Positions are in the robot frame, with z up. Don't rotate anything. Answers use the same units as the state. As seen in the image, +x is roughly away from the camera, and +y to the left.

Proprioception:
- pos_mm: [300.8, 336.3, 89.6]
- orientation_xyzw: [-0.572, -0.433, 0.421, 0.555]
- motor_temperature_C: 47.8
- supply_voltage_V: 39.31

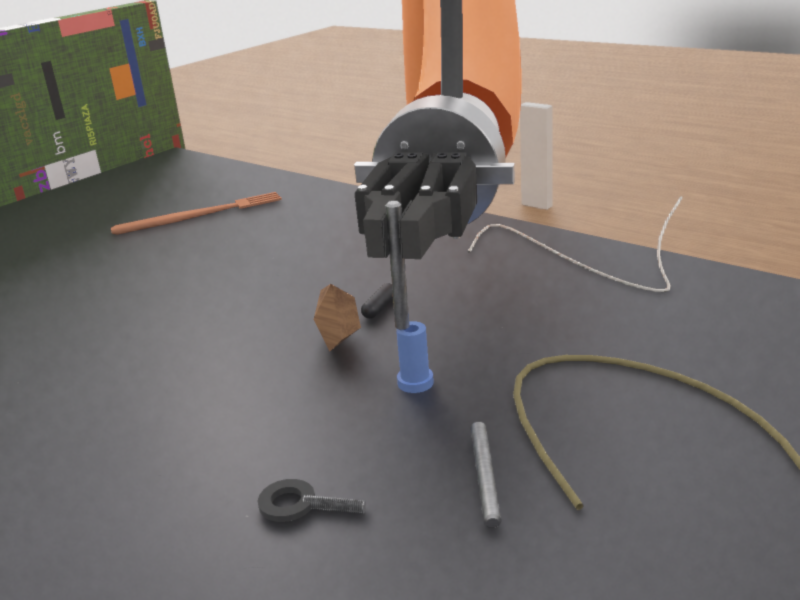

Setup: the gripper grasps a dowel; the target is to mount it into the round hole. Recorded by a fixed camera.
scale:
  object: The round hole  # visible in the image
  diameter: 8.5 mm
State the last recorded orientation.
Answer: [-0.572, -0.433, 0.421, 0.555]

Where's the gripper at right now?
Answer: [300.8, 336.3, 89.6]

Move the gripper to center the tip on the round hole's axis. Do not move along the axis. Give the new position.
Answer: [302.6, 331.8, 89.6]
